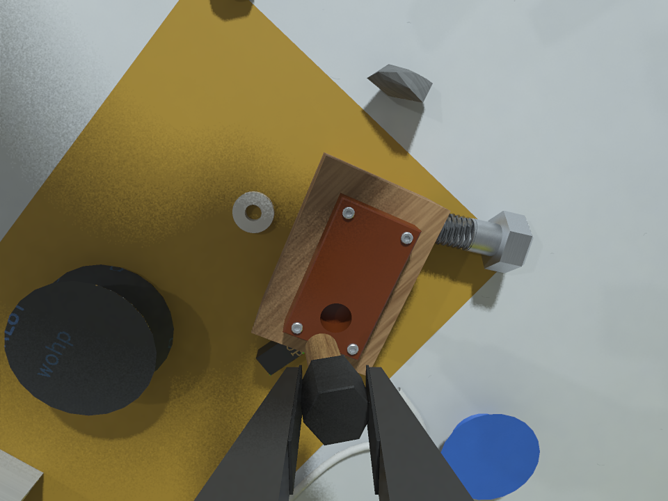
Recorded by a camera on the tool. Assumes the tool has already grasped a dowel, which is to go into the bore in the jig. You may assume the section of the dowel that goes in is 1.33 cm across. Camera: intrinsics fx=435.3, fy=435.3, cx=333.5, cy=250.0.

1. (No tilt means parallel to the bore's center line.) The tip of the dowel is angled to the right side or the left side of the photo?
It is angled to the left side.

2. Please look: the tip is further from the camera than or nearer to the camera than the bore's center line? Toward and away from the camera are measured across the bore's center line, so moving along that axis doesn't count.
Nearer

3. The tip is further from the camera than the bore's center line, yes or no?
No

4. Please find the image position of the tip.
[321, 348]

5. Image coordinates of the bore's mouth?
[336, 318]

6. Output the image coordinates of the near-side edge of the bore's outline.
[335, 303]

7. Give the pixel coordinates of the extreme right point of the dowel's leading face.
[337, 346]

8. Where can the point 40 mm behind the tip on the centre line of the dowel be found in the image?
[336, 406]

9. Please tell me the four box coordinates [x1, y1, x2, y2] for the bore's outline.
[320, 303, 351, 332]

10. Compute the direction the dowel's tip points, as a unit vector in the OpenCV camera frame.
[-0.15, -0.25, 0.96]

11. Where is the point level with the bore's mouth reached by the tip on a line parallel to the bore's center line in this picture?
[320, 314]

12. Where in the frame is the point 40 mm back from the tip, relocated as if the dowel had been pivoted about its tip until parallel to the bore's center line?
[322, 407]

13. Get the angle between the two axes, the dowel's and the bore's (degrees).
6°
